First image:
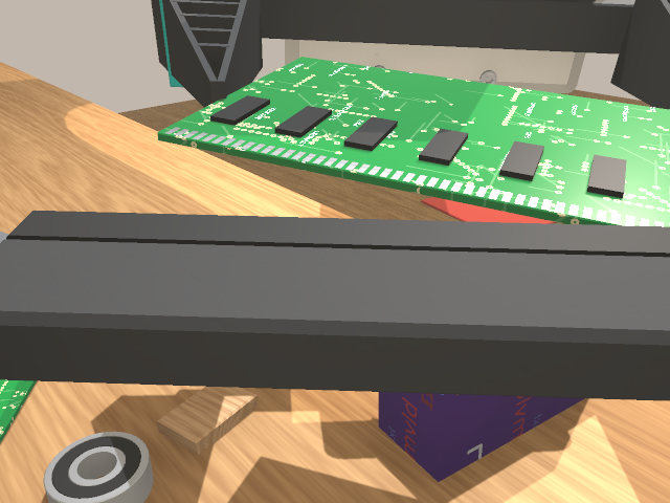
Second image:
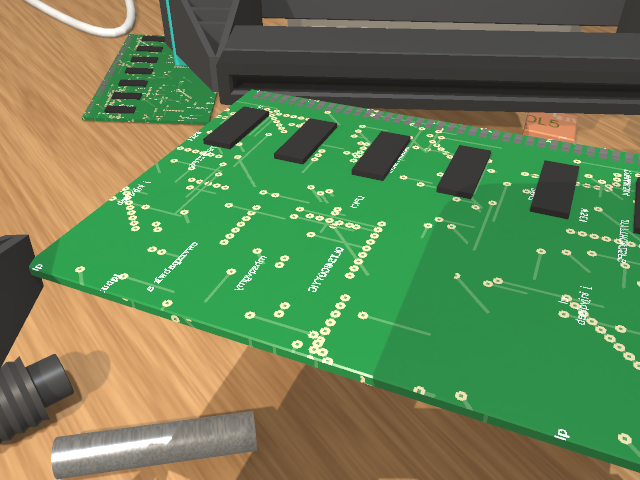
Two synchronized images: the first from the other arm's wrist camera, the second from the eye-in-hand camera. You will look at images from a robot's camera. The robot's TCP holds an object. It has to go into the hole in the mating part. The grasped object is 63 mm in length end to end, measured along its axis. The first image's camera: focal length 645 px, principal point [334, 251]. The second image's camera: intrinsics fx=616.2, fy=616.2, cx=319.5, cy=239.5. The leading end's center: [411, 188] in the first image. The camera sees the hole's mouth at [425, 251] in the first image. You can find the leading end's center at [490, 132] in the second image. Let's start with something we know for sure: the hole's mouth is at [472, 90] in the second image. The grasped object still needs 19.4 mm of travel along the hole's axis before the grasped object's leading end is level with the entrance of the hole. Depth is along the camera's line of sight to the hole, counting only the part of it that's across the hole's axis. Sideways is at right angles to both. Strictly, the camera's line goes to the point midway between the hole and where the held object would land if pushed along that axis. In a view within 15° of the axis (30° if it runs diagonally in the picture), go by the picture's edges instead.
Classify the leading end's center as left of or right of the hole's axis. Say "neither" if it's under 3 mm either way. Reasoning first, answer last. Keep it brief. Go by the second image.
Leading end at [490, 132], hole at [472, 90]
Gap along the axis ≈ 19.4 mm
Pushed straight in, it lands at [474, 88]
Its miss has a component of 2.9 px right
Scale that way ≈ 5.07 px/mm
Offset = 2.9 / 5.07 = 0.6 mm
So: neither
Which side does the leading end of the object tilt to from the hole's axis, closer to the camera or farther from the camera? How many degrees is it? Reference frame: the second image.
10° farther
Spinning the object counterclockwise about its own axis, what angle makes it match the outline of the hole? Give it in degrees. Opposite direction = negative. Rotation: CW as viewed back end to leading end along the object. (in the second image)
-1
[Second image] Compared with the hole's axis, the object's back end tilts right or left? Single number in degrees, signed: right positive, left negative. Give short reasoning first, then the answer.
Leading end at [490, 132]
50 mm back along its center line: [408, 306]
If it were straight, that would be at [561, 334]
The difference has a component of 133.9 px left
At about 8.45 px/mm, that's 133.9 / 8.45 = 15.8 mm
Its back end leans asin(15.8 / 50) = 18° that way, so its leading end points right
So: -18
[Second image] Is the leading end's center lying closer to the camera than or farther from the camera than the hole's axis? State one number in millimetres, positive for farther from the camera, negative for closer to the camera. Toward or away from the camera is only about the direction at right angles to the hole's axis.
-0.3
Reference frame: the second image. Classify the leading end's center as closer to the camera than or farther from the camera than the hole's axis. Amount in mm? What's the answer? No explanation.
0.3 mm closer
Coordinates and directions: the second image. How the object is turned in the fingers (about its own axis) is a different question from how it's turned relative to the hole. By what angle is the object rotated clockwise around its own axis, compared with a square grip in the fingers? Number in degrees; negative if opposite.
0
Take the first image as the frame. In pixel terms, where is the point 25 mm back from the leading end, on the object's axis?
[449, 138]
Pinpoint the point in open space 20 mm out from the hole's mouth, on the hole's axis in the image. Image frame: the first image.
[414, 189]
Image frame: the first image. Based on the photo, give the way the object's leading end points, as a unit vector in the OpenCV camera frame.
[-0.39, 0.46, -0.80]
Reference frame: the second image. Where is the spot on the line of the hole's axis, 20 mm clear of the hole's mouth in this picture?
[487, 136]
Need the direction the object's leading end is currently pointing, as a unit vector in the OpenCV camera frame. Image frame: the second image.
[0.40, -0.55, 0.73]
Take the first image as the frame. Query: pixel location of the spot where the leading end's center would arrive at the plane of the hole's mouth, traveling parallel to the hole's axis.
[422, 247]
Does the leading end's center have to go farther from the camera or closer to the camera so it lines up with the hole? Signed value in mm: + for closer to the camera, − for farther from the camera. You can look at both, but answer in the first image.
-0.6
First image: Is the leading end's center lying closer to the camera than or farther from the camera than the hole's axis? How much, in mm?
0.6 mm closer
